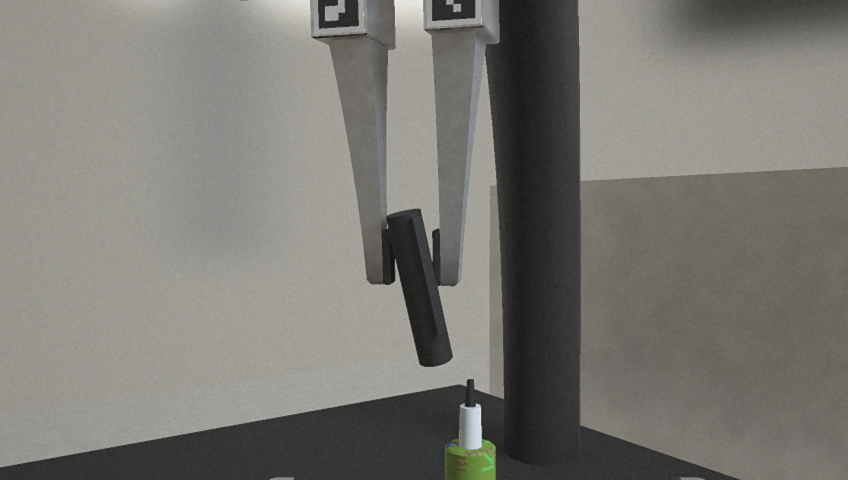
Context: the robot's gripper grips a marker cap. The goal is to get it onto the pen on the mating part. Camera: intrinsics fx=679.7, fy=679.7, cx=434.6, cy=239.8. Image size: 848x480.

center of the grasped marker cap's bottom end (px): (436, 360)
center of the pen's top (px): (470, 379)
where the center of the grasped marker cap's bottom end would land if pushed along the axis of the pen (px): (436, 365)
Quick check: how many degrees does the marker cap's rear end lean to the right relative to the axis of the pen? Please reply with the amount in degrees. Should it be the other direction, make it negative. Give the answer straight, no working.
-11.9
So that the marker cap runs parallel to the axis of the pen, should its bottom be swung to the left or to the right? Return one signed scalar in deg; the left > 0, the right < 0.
11.9
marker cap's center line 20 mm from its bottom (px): (422, 300)
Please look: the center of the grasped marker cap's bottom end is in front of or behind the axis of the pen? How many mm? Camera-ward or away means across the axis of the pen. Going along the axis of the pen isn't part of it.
behind, 18.7 mm
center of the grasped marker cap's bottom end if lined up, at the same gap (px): (470, 374)
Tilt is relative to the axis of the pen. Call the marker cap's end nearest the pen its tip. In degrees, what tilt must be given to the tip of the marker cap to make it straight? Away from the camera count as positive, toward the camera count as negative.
-8.4°
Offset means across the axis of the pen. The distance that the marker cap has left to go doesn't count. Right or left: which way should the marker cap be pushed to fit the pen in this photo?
It should be pushed to the right.
